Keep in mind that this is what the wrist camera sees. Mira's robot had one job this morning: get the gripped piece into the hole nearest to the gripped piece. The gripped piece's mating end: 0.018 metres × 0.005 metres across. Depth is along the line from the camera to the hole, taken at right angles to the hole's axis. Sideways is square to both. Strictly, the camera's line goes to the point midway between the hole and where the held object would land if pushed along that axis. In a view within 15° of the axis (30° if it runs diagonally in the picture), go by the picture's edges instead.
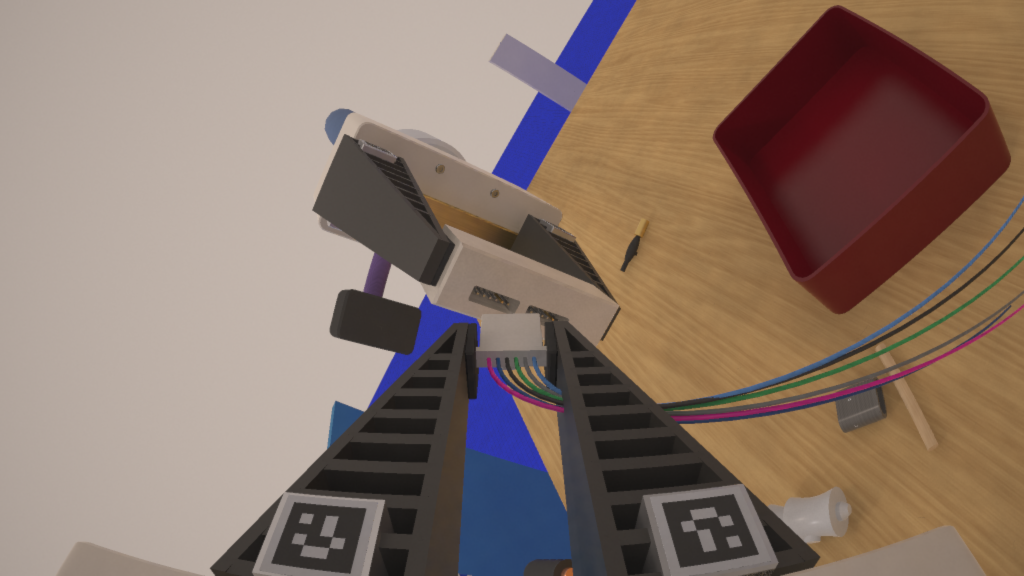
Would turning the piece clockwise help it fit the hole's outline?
Yes.
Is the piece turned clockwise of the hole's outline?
No.
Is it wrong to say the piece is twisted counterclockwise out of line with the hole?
No
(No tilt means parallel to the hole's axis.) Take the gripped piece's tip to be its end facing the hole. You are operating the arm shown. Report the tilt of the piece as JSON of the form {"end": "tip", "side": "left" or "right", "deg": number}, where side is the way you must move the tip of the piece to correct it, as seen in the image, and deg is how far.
{"end": "tip", "side": "left", "deg": 17.7}
